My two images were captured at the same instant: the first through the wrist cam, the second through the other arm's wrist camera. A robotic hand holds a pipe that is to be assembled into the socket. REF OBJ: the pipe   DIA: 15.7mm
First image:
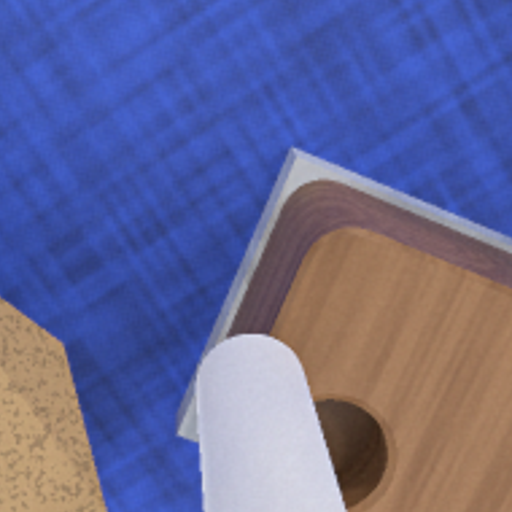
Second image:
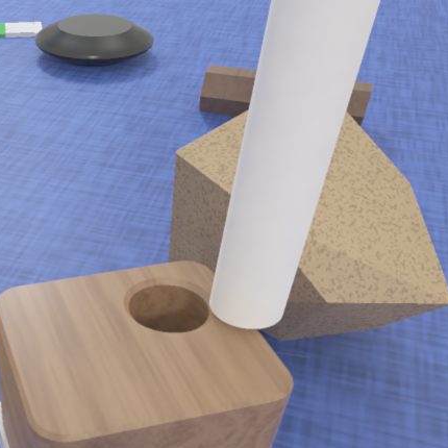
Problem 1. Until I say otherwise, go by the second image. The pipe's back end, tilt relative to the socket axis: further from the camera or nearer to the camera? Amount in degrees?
0.0°
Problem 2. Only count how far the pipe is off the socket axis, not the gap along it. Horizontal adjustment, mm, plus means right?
-16.2 mm
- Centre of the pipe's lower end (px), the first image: (250, 386)
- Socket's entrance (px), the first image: (328, 459)
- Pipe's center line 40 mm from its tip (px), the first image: (269, 492)
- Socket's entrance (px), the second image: (169, 303)
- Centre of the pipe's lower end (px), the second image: (245, 306)
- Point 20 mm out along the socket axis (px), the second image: (181, 223)
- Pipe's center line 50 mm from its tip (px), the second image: (309, 59)
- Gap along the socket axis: 1.0 mm
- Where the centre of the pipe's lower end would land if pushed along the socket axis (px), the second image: (245, 309)
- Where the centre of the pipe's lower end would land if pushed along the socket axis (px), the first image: (250, 384)
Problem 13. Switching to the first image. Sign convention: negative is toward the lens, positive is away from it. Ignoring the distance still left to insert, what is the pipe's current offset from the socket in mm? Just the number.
-14.1
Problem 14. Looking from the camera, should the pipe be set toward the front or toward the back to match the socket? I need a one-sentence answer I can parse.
It should be set toward the back.
